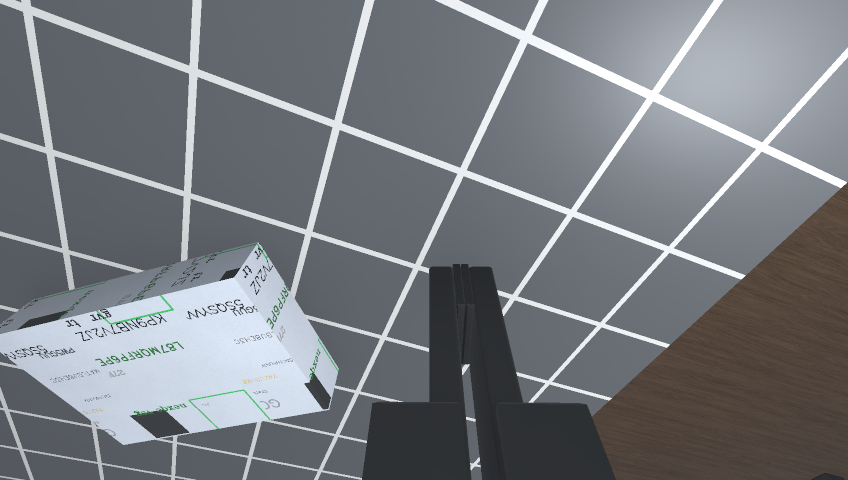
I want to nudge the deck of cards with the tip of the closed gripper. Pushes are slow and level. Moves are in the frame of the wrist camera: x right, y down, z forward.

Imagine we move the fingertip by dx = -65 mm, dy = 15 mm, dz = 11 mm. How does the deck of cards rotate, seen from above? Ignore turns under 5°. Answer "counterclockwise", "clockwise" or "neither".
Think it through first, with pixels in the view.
The push goes from (458, 293) to (267, 333).
In the view, it goes mostly left.
The center of mass is at (182, 355).
The push's line passes through the center of mass.
Pushing left, through the center of mass, slides it with almost no turn.
Answer: neither
